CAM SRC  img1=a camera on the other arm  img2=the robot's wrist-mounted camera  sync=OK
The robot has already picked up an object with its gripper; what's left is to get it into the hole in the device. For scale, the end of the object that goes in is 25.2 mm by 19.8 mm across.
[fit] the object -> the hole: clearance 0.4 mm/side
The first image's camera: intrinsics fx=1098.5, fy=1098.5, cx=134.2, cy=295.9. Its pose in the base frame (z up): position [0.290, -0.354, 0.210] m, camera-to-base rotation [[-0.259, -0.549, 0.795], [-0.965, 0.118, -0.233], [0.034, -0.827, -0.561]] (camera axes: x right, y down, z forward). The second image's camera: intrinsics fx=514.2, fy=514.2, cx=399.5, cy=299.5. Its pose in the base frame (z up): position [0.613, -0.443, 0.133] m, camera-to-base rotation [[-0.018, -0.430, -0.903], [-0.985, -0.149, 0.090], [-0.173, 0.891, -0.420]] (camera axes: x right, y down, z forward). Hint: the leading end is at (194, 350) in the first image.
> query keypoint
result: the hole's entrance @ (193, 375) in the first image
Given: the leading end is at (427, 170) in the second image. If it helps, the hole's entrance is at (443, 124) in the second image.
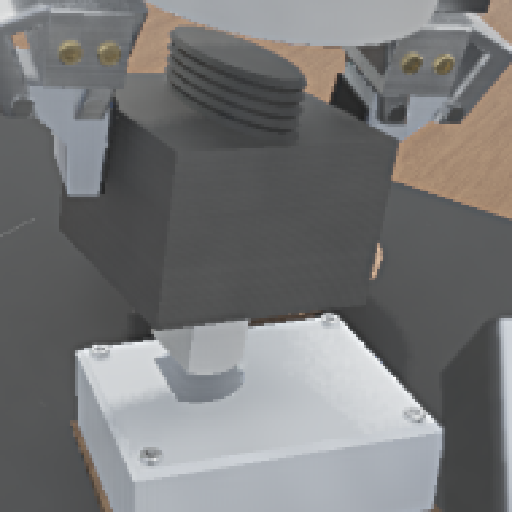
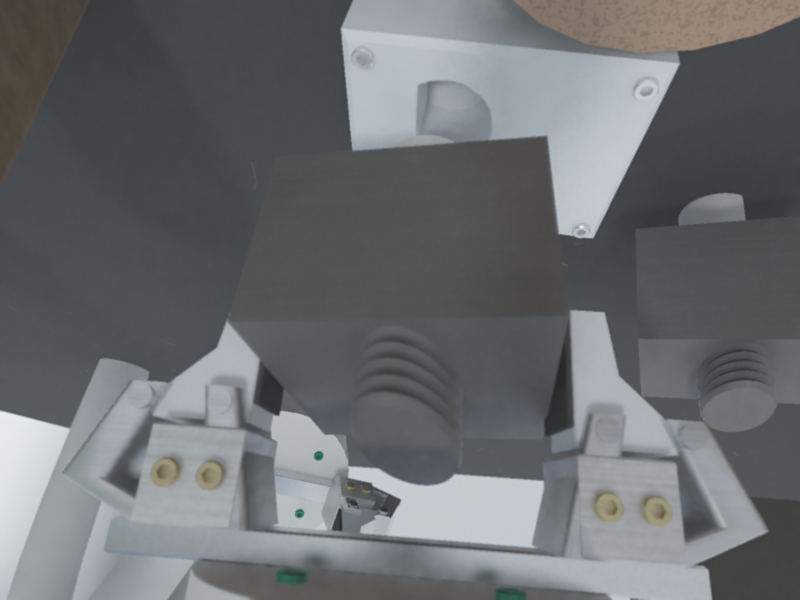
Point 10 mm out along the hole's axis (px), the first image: (194, 342)
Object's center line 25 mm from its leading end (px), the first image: (206, 261)
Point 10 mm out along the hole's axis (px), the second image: (438, 148)
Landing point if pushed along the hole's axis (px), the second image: (433, 142)
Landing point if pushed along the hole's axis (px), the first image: (192, 389)
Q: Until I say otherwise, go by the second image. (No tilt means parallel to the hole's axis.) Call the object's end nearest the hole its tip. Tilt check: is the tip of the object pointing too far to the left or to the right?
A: left
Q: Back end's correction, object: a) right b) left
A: b
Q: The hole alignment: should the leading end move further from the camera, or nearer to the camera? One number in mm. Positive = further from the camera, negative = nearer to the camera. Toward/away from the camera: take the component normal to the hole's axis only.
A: -7
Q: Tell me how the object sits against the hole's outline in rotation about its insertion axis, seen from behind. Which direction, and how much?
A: Counterclockwise, 9.5 degrees
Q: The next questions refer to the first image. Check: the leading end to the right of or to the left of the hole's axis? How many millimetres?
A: 0 mm
